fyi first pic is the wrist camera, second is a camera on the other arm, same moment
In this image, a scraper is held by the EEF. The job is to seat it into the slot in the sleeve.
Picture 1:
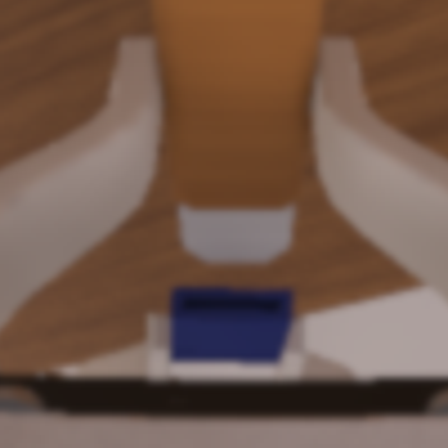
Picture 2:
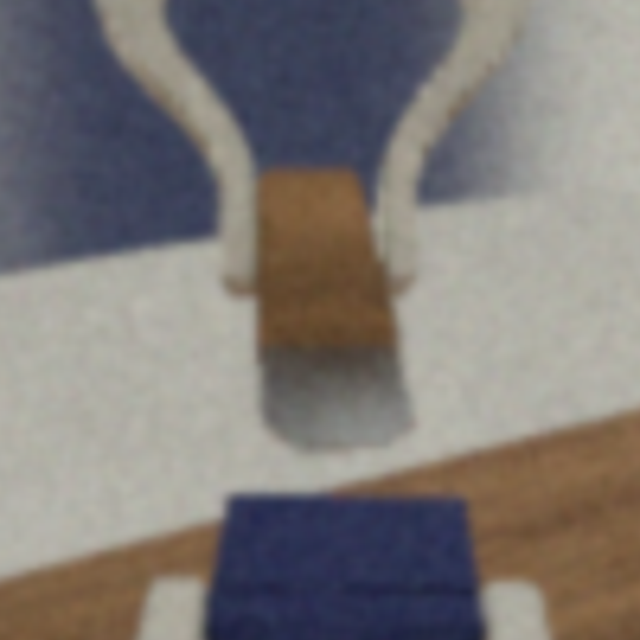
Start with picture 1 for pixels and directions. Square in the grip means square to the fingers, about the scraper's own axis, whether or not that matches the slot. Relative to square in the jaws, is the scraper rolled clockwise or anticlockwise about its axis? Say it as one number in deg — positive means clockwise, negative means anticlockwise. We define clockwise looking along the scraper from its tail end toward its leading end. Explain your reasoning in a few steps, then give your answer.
Across its leading end, its midline runs from (206, 260) to (266, 260)
Square in the fingers, that would run from (206, 260) to (266, 260)
So it's rolled about 0°
Answer: 0
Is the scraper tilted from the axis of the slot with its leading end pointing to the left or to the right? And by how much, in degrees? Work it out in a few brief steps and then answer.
Leading end at (236, 260)
50 mm back along its center line: (236, 136)
If it were straight, that would be at (257, 125)
The difference has a component of 18.6 px to the left
At about 6.64 px/mm, that's 18.6 / 6.64 = 2.8 mm
Its tail end leans asin(2.8 / 50) = 3° that way, so its leading end points to the right
Answer: Right, 3°
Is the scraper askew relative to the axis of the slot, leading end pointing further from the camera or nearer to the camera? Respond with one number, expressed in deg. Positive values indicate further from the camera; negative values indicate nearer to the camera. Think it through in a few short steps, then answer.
If it were straight, the scraper would be seen about 24° from end-on
It's seen about 22° from end-on
Its tail end leans 24 - 22 = 2° nearer to the camera, so its leading end points further from the camera
Answer: 2
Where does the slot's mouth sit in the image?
(232, 303)
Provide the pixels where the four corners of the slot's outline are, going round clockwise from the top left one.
(182, 296), (282, 299), (282, 310), (182, 308)
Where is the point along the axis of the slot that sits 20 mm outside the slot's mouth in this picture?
(238, 265)
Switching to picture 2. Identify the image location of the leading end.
(341, 447)
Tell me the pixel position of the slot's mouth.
(345, 525)
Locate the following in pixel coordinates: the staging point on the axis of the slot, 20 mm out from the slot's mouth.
(346, 455)
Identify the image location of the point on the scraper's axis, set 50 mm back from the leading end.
(323, 312)
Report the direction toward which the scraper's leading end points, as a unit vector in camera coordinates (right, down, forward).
[0.06, 0.51, -0.86]
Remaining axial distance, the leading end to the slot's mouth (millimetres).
22.4 mm
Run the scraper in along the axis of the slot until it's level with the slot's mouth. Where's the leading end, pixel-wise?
(339, 525)
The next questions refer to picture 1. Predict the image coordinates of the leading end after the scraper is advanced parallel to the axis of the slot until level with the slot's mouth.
(229, 304)
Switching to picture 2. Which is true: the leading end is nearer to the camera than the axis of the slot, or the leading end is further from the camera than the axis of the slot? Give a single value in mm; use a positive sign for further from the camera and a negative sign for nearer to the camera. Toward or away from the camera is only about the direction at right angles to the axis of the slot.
0.0
